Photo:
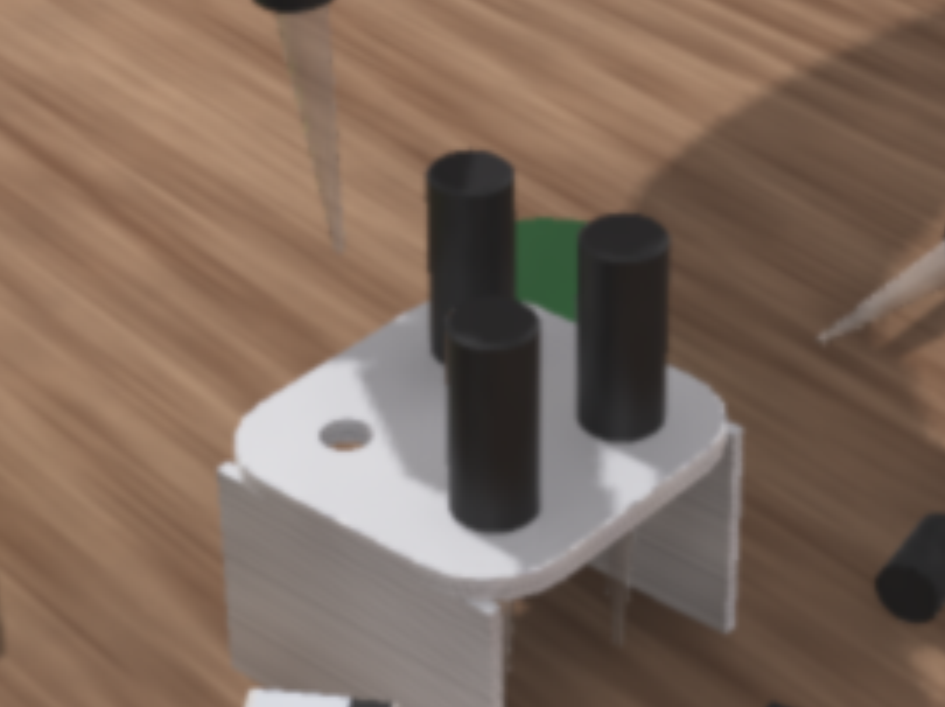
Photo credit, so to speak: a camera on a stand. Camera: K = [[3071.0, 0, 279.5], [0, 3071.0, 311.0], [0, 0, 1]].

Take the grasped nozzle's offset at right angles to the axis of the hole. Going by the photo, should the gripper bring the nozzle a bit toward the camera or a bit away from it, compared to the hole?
A bit toward the camera, 11.1 mm.
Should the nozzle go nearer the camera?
Yes
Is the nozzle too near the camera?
No
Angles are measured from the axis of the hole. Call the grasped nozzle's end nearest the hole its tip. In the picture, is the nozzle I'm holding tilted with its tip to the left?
No
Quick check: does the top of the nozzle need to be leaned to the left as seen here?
No.
